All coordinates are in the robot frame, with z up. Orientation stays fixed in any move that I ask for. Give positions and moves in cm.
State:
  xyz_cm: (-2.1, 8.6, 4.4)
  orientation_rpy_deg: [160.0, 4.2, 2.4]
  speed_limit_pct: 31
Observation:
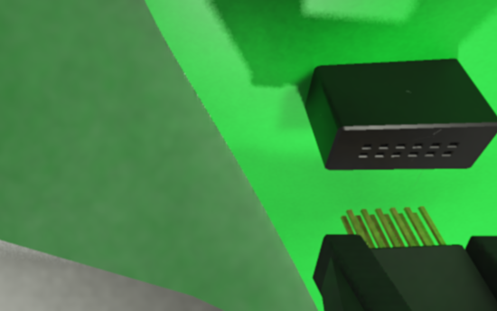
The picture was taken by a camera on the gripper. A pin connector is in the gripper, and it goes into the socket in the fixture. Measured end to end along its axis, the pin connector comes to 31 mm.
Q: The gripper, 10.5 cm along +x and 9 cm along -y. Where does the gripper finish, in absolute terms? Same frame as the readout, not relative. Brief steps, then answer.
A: Now at (-2.1, 8.6, 4.4)
Move by (10.5, -9.0, 0.0)
x: -2.1 + 10.5 = 8.4
y: 8.6 - 9.0 = -0.4
z: 4.4 + 0.0 = 4.4
So: (8.4, -0.4, 4.4)
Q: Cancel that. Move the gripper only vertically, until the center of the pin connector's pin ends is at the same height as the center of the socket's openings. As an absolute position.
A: (-2.1, 8.6, 3.9)
